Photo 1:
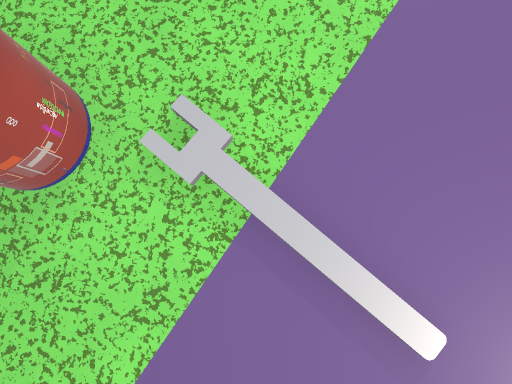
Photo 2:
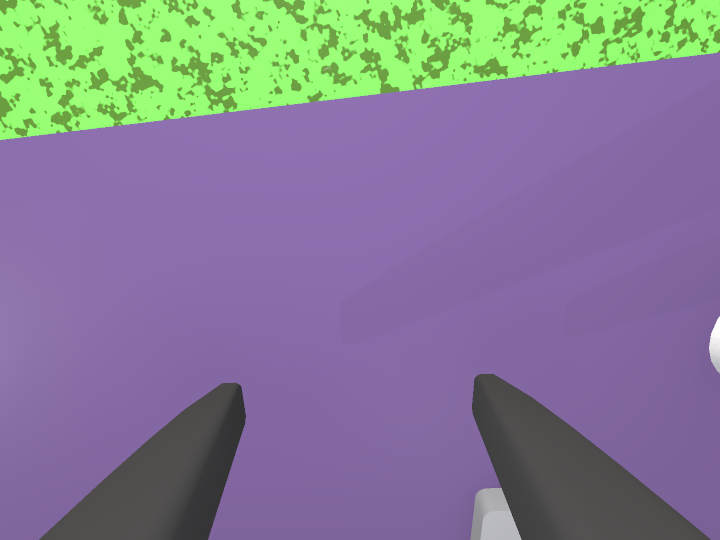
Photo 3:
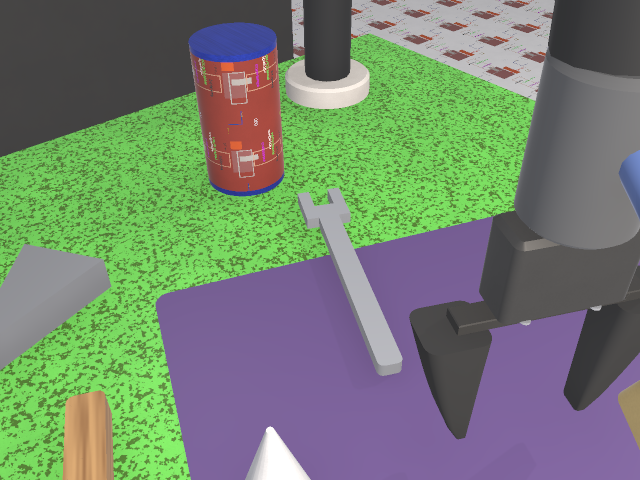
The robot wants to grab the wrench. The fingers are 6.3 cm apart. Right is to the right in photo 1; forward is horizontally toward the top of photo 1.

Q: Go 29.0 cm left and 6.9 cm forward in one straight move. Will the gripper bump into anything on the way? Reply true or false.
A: true
